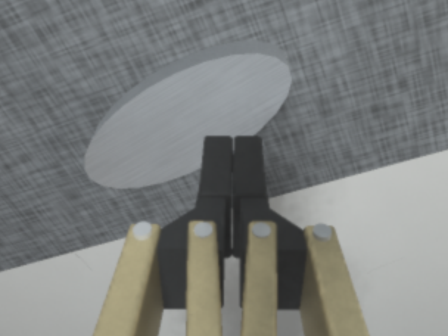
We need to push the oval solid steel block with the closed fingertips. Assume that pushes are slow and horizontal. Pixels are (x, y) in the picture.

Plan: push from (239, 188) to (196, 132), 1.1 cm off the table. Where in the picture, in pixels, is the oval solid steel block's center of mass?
(183, 119)

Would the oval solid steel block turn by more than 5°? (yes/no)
no
